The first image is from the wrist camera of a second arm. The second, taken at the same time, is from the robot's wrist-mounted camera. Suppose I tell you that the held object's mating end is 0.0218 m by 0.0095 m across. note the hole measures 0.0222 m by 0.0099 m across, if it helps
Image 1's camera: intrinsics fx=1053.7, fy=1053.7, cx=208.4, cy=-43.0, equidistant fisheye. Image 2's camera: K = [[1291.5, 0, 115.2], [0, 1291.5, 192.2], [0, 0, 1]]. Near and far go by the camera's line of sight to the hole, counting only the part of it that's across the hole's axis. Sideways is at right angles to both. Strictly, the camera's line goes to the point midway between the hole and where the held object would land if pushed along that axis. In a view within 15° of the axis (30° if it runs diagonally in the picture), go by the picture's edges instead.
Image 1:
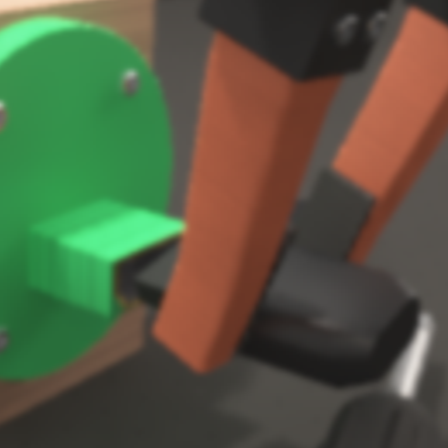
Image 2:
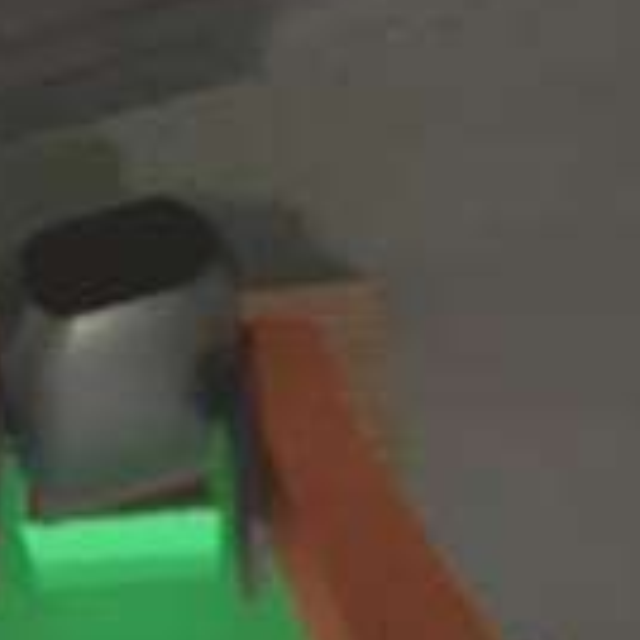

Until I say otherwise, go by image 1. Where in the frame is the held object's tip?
(172,269)
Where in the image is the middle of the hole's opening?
(152,270)
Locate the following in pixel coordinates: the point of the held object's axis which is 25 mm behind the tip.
(274,302)
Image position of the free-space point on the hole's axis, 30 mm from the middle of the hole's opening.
(278,311)
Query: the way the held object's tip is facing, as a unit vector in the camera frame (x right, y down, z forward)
[-0.78, -0.08, 0.62]
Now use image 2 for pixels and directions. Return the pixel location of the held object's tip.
(115,468)
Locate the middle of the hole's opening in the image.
(117,471)
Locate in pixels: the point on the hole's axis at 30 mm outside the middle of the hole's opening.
(99,361)
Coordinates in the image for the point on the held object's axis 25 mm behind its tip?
(115,379)
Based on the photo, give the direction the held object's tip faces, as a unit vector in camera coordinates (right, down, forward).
[0.00, 0.57, 0.82]
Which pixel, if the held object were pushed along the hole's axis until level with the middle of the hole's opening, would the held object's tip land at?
(118,484)
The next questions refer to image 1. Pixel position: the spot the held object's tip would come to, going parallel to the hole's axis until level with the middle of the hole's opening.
(152,262)
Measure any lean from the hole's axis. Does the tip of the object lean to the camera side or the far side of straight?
It leans to the far side, by 4.1°.
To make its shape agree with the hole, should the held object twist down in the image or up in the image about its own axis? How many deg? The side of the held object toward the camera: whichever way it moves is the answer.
15.7° up
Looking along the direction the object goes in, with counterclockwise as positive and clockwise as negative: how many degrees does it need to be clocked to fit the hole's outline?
-15.7°
